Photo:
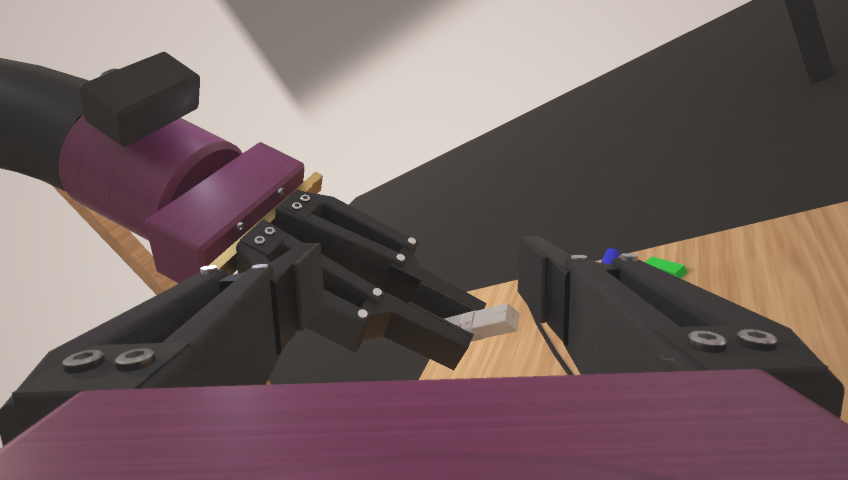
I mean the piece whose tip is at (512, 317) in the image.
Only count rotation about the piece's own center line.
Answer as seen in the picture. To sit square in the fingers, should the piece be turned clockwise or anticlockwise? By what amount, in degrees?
clockwise, 14°

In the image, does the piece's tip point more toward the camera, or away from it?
toward
